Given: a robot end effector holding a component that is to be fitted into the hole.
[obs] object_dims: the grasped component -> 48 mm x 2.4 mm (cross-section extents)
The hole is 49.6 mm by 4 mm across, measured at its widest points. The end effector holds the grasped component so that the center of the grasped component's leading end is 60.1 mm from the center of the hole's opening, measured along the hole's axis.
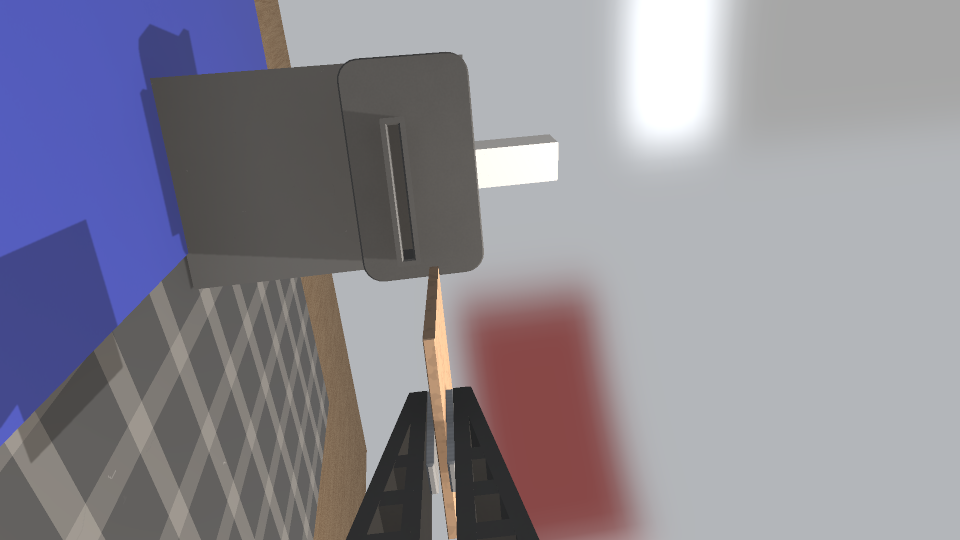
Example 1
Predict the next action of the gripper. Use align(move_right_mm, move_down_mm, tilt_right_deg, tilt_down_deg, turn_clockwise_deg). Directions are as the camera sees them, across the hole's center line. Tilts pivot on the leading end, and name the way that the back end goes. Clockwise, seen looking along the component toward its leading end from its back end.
align(-10.4, -36.8, 5, -4, 0)

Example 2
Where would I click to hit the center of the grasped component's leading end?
(443, 346)

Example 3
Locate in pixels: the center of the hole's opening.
(400, 194)

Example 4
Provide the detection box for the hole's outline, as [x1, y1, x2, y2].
[386, 124, 414, 260]

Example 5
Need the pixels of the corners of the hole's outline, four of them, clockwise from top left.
(386, 125), (398, 124), (414, 258), (403, 260)

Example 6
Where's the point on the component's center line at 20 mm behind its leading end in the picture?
(442, 381)

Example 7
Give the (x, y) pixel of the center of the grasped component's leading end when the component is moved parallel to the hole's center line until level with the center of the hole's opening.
(431, 289)
